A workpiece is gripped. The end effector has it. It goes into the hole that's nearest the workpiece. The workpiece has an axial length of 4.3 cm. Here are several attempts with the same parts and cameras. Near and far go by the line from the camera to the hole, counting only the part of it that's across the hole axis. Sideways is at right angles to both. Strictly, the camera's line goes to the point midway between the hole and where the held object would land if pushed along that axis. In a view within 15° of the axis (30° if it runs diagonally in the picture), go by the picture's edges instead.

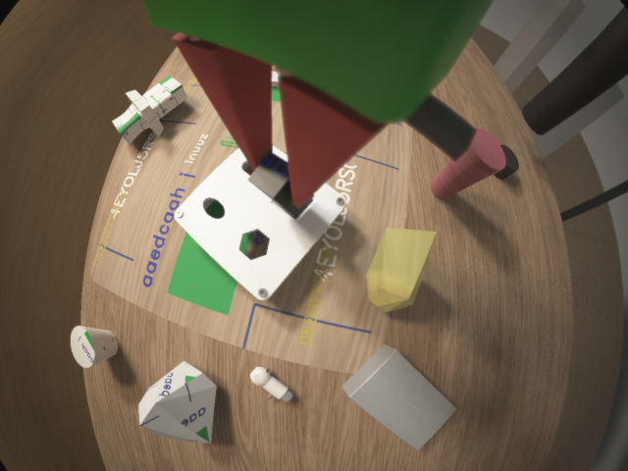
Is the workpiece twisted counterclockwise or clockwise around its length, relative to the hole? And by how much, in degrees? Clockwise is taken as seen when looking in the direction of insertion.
0°
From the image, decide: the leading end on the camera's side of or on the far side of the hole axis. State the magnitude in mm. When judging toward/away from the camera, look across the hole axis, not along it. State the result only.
6 mm to the camera's side
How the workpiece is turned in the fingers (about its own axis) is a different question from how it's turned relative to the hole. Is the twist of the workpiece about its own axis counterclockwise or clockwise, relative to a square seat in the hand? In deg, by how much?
1° counterclockwise
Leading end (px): (294, 199)
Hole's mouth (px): (294, 200)
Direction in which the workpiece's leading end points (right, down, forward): [0.18, 0.13, 0.98]
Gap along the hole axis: 14 mm

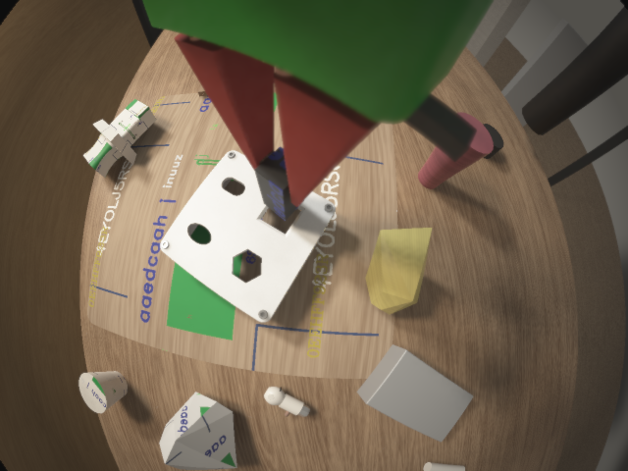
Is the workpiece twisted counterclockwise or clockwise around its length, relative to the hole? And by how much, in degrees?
8° clockwise
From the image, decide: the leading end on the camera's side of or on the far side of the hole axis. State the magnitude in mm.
5 mm to the far side
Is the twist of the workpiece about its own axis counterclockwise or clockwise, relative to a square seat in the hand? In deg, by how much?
0°
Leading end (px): (284, 202)
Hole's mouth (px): (280, 213)
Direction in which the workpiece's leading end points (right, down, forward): [-0.10, 0.25, 0.96]
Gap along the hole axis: 9 mm

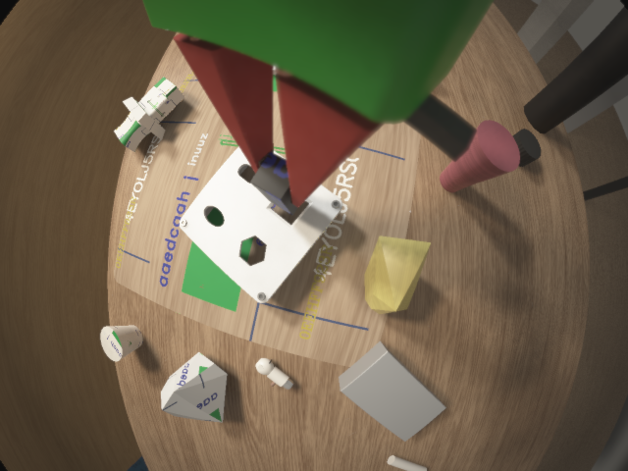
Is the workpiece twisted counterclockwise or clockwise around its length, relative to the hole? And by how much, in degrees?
7° counterclockwise
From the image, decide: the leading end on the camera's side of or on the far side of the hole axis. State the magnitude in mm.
1 mm to the far side
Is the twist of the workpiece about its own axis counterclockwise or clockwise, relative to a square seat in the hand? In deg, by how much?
7° counterclockwise
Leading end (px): (288, 196)
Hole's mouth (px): (289, 205)
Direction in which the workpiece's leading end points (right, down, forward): [0.03, 0.06, 1.00]
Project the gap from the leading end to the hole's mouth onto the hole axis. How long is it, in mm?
Unclear at this size: roughly 10 to 29 mm. A closer look would help.

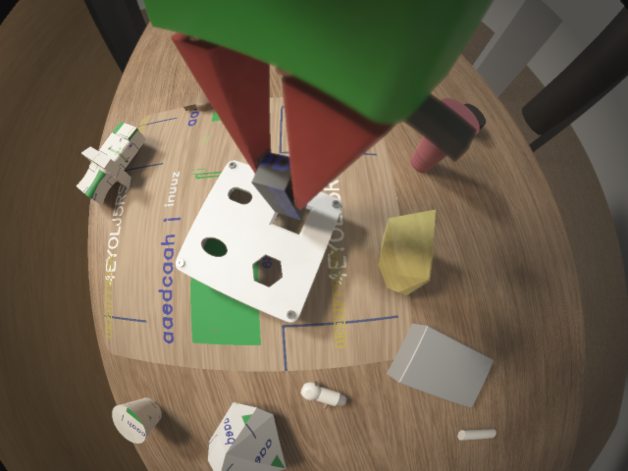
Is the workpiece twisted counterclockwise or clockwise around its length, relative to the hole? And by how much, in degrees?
1° counterclockwise
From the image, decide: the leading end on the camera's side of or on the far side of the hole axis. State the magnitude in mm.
3 mm to the far side
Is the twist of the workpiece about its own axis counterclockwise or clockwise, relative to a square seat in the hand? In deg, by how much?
19° counterclockwise
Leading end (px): (293, 203)
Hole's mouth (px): (291, 216)
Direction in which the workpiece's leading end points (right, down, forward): [0.11, 0.23, 0.97]
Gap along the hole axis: 15 mm

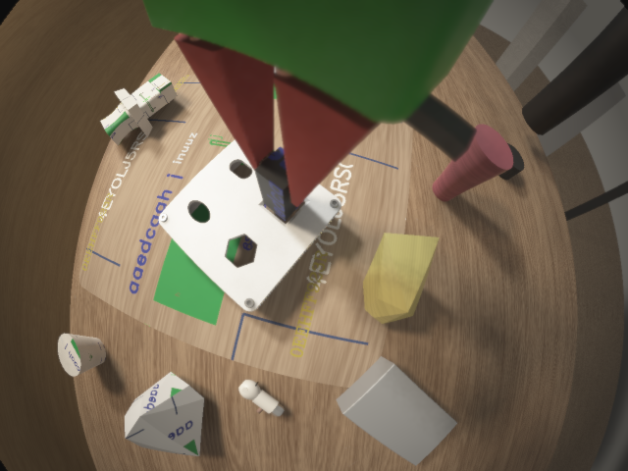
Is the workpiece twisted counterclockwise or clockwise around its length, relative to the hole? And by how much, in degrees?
0°
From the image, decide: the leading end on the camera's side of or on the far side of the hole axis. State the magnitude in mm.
0 mm
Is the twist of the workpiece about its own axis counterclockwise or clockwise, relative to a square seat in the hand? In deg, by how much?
0°
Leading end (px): (284, 202)
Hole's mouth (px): (284, 202)
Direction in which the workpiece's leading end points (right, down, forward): [-0.10, 0.25, 0.96]
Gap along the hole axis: 1 mm

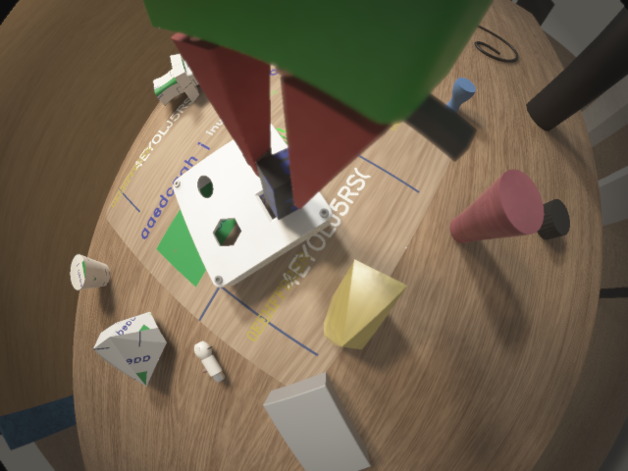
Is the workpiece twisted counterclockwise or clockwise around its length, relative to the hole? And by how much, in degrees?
0°
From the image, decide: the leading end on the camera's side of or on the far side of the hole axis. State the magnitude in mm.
6 mm to the camera's side
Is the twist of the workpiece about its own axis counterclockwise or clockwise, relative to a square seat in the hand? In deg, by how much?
19° clockwise
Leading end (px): (284, 201)
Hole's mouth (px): (277, 198)
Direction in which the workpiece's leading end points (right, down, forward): [-0.10, 0.25, 0.96]
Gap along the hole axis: 4 mm

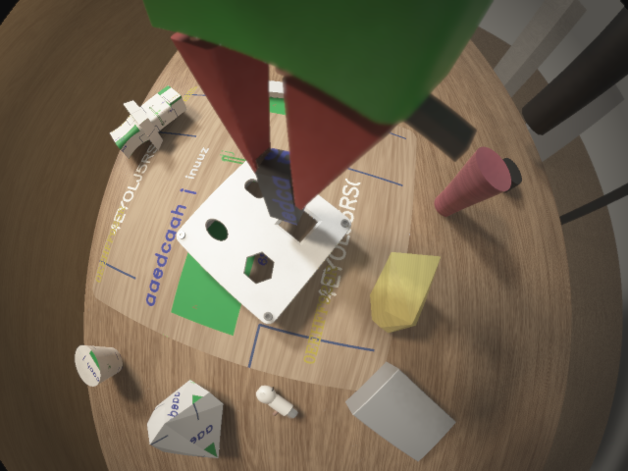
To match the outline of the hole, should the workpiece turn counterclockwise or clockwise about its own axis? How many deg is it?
18° clockwise
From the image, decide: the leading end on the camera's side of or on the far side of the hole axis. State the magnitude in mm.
3 mm to the far side
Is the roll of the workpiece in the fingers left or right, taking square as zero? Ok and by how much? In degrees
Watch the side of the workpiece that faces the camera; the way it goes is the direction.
18° right
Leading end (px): (289, 209)
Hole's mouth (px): (298, 222)
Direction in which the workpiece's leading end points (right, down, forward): [0.01, 0.43, 0.90]
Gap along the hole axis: 17 mm
